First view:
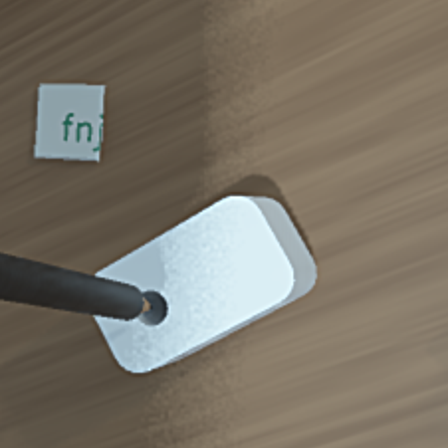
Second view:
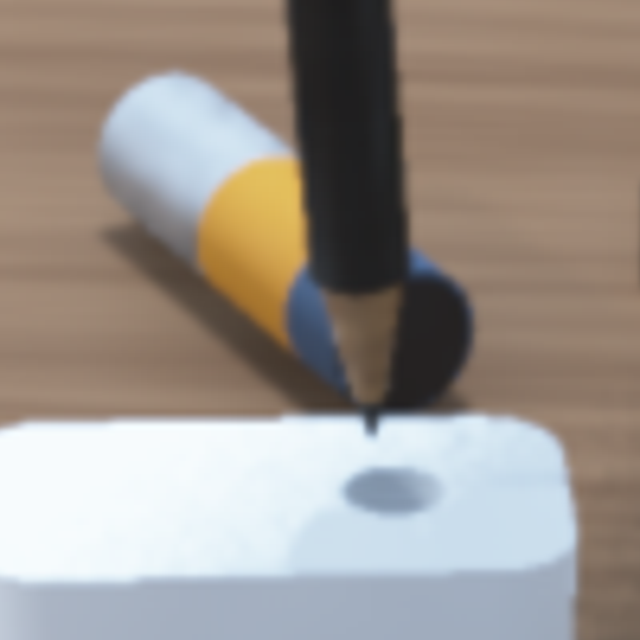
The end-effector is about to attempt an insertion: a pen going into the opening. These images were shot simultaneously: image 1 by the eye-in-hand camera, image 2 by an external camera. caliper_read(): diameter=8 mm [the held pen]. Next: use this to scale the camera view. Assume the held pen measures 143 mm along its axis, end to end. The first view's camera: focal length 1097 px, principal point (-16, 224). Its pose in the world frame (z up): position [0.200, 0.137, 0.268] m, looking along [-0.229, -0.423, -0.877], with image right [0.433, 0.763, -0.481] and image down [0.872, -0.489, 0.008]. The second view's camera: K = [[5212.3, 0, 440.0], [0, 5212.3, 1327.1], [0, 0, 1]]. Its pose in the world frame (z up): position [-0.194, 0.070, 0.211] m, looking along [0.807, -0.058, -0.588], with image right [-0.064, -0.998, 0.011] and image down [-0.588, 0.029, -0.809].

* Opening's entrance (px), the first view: (151, 308)
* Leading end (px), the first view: (150, 307)
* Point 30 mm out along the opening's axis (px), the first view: (101, 318)
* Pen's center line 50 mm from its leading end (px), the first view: (61, 289)
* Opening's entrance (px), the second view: (393, 490)
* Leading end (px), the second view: (372, 436)
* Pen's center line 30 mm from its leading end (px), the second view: (346, 95)
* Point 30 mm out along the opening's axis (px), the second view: (396, 130)
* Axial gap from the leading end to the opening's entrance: 4.6 mm
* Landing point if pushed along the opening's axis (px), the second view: (372, 489)
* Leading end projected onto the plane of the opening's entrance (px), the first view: (157, 305)
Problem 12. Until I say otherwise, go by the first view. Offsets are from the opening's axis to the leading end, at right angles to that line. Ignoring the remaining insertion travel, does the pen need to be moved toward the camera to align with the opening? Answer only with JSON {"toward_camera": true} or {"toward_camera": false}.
{"toward_camera": false}
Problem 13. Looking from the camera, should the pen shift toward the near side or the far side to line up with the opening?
Far side
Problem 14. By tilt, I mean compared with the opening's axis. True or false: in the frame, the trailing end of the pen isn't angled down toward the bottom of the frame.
True
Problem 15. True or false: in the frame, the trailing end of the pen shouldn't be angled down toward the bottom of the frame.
False
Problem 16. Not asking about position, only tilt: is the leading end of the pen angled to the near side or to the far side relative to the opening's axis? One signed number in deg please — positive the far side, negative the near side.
2
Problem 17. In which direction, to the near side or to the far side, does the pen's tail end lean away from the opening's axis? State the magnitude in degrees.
Near side, 2°
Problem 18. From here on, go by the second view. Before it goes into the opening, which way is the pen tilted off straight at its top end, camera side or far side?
Camera side
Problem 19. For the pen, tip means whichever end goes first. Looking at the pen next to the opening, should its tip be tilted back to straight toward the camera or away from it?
Its tip should be tilted back toward the camera.
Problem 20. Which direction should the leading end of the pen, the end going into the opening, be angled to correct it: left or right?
left
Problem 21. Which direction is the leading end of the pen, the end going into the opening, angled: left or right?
right
